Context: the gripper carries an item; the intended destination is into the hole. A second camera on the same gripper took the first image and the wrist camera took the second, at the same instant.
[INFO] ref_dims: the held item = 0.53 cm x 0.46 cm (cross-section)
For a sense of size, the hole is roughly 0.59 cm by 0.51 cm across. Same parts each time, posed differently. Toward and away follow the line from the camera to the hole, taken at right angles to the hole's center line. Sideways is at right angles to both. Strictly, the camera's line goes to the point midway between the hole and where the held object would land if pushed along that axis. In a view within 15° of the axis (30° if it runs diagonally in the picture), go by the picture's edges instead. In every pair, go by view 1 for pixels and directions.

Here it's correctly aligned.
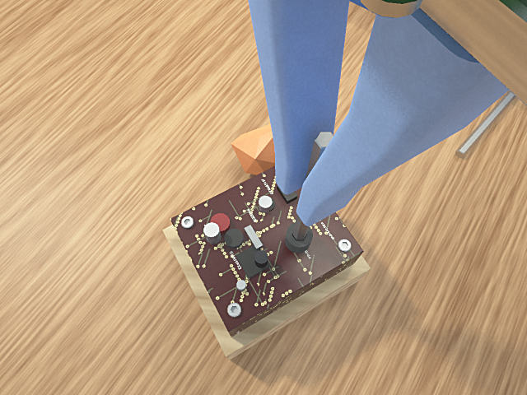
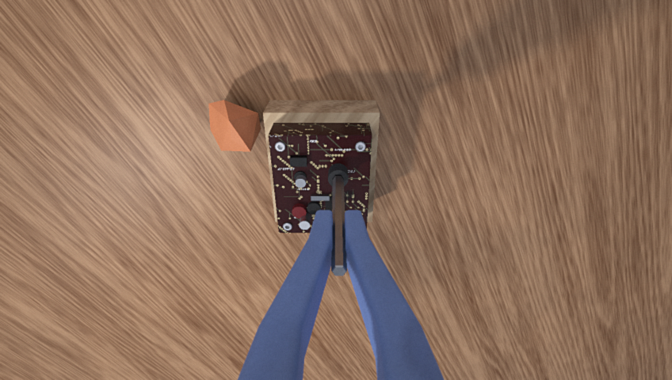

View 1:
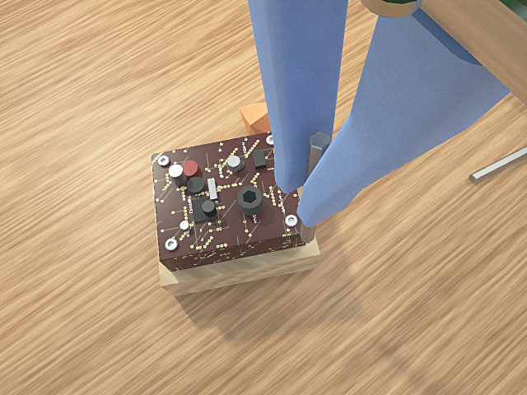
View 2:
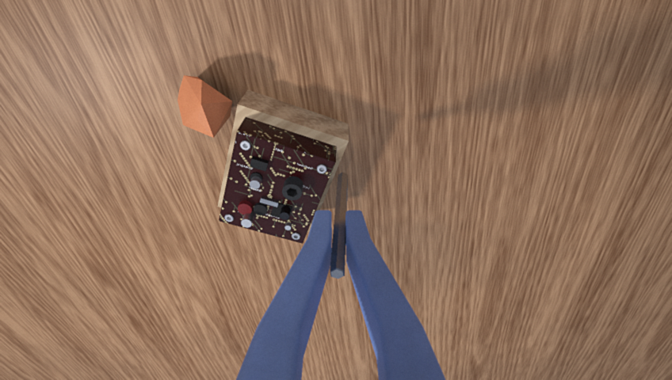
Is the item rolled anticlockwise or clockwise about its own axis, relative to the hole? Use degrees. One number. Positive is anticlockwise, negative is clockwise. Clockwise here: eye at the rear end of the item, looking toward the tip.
-3
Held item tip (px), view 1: [306, 237]

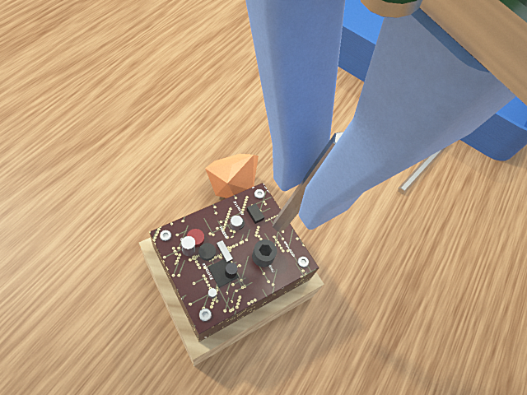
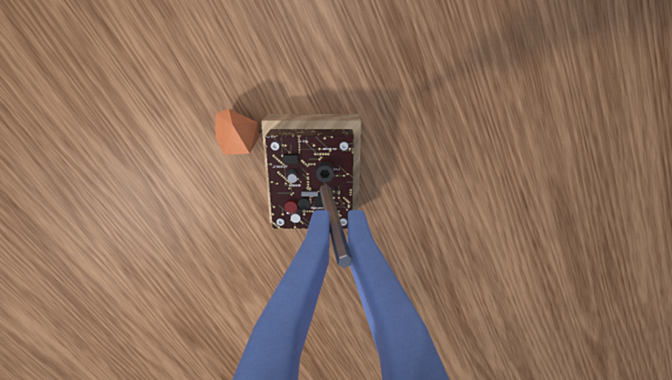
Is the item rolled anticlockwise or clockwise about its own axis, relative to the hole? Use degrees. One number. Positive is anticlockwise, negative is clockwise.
+17
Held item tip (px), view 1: [278, 225]
